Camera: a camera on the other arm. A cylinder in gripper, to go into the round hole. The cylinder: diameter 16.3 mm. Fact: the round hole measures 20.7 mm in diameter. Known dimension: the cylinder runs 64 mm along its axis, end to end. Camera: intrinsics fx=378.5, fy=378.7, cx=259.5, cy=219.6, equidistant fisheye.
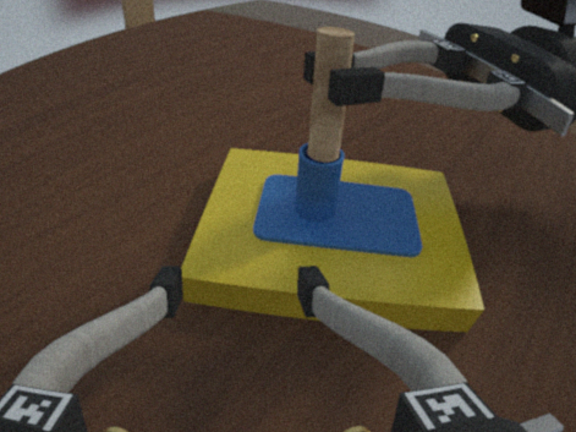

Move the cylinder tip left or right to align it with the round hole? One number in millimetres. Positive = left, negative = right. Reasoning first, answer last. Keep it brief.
Lower end at [323, 153], round hole at [321, 152]
Gap along the axis ≈ 0.6 mm
Pushed straight in, it lands at [323, 154]
Its miss has a component of 1.6 px right
Scale that way ≈ 1.92 px/mm
Offset = 1.6 / 1.92 = 0.8 mm
Answer: +0.8
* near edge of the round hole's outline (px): [320, 163]
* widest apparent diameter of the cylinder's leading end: 31 px
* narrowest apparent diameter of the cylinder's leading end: 16 px
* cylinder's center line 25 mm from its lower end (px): [328, 109]
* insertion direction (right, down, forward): [0.00, 0.74, 0.68]
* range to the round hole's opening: 19.9 cm
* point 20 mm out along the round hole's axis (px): [325, 118]
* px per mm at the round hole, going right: 1.9
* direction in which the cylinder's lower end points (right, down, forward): [0.00, 0.74, 0.68]
